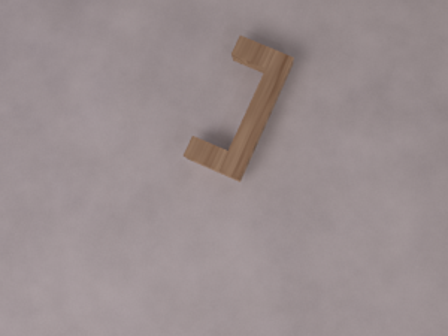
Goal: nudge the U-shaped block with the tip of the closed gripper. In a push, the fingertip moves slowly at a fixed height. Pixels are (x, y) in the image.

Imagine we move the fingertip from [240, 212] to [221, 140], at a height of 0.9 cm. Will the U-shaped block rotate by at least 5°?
Yes
